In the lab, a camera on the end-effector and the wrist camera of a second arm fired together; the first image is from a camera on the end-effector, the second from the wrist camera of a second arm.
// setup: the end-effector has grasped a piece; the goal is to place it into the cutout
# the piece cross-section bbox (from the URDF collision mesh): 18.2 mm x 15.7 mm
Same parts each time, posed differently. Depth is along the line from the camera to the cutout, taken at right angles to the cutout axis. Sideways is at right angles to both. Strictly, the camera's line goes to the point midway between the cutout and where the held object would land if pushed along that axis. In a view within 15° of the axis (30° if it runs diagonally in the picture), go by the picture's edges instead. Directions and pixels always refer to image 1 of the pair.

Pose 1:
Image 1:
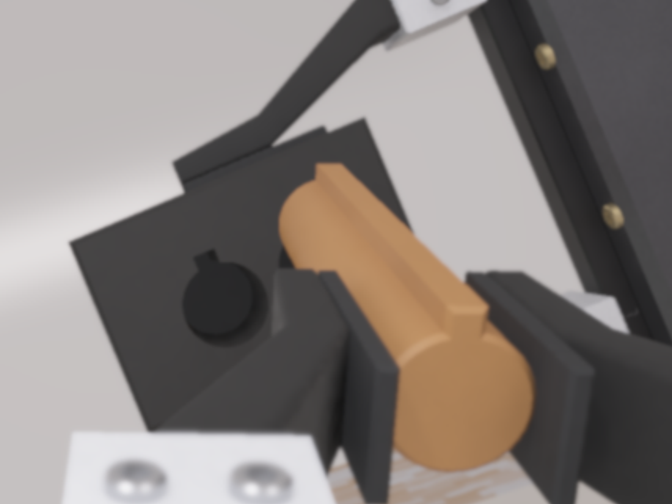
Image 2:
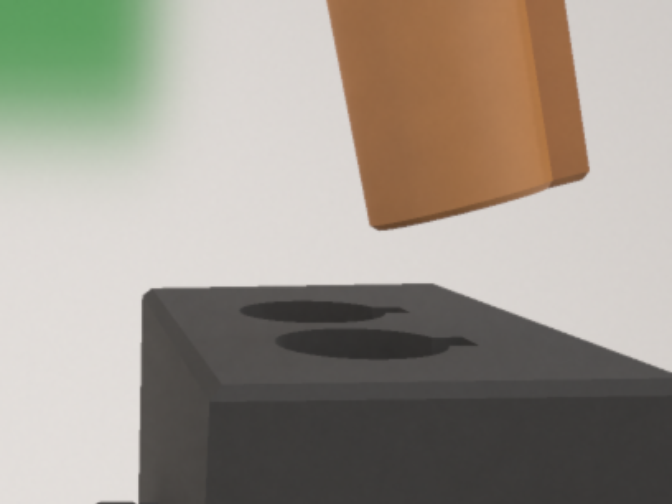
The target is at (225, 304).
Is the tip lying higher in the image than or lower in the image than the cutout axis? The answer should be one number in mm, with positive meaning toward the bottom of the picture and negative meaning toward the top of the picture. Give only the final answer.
-15
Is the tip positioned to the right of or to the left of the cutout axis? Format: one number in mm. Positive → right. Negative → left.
16
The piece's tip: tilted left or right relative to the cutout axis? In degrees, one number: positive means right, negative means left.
0
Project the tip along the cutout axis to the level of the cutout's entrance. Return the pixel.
(312, 223)
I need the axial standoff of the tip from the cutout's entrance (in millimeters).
12 mm

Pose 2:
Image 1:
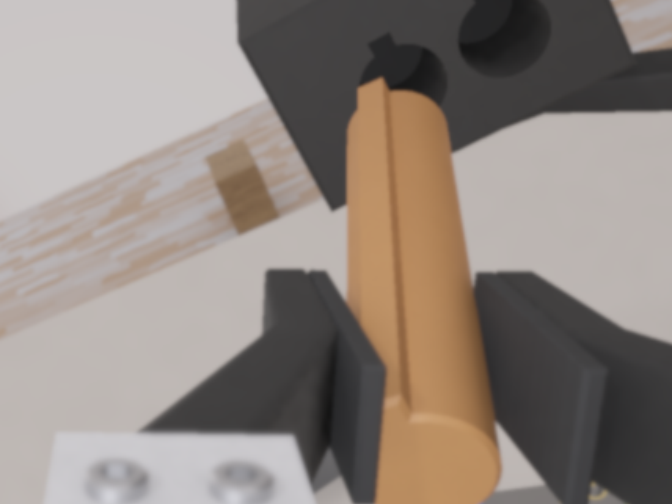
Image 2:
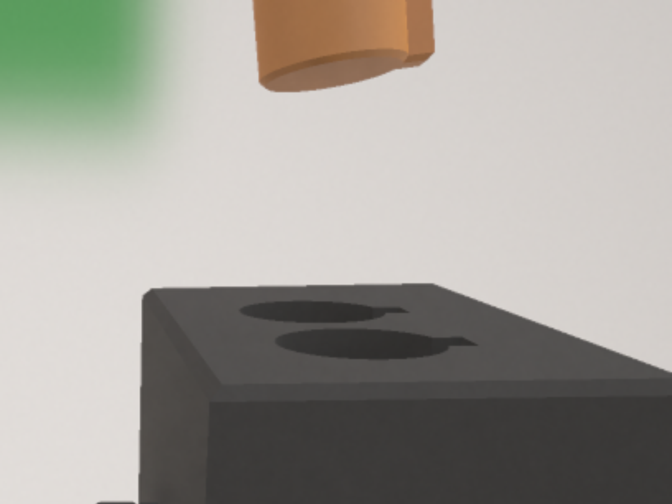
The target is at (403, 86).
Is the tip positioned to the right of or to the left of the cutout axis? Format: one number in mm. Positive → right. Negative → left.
-5
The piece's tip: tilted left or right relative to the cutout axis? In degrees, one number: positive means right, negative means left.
10
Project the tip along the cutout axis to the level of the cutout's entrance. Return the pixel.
(376, 90)
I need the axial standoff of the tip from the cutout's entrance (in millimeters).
25 mm
